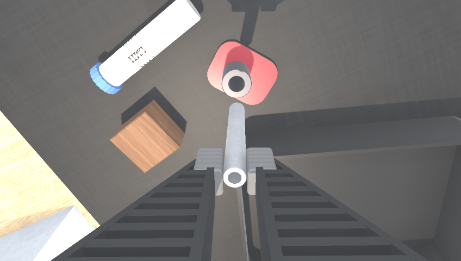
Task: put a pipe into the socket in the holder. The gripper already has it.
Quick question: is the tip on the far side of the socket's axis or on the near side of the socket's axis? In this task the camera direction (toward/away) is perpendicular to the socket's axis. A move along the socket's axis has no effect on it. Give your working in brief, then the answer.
Tip at [236, 109], socket at [236, 84]
Gap along the axis ≈ 35.1 mm
Pushed straight in, it lands at [236, 89]
Its miss has a component of 5.2 px to the far side
Scale that way ≈ 1.59 px/mm
Offset = 5.2 / 1.59 = 3.3 mm
So: far side

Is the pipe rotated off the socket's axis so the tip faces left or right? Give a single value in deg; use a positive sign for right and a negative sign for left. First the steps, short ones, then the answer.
Tip at [236, 109]
50 mm back along its center line: [235, 159]
If it were straight, that would be at [238, 160]
The difference has a component of 3.4 px left
At about 2.83 px/mm, that's 3.4 / 2.83 = 1.2 mm
Its tail end leans asin(1.2 / 50) = 1° that way, so its tip points right
So: 1

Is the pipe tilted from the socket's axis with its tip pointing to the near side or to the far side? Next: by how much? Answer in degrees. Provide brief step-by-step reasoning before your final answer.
If it were straight, the pipe would be seen about 21° from end-on
It's seen about 21° from end-on
Its tail end leans 21 - 21 = 0°
So: 0°

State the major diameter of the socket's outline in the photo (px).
16 px

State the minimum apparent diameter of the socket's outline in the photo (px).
15 px

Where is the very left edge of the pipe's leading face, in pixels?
[229, 109]

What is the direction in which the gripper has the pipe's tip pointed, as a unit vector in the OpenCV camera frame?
[0.03, -0.42, 0.91]

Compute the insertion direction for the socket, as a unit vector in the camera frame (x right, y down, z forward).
[0.01, -0.42, 0.91]

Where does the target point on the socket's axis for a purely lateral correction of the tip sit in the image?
[237, 103]
